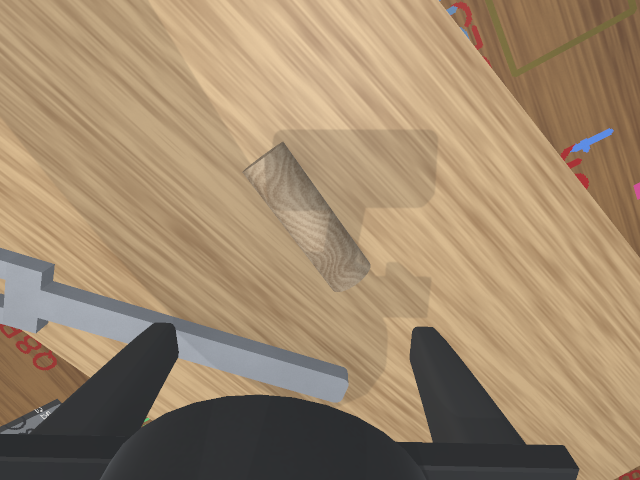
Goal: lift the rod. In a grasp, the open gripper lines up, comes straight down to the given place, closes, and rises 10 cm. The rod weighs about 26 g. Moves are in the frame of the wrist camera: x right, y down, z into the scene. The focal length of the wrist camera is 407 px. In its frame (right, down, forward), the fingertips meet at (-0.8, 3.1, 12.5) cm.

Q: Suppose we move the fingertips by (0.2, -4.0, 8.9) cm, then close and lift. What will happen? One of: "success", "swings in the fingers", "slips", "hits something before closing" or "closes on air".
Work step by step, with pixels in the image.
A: Open fingertips: (241, 223) and (377, 224)
Their height above the table: 1.9 cm
Way in: clear.
The fingers overlap it by 0.8 cm from their tips.
They meet a corner or a slope.
That's too steep for friction to hold.
Answer: slips
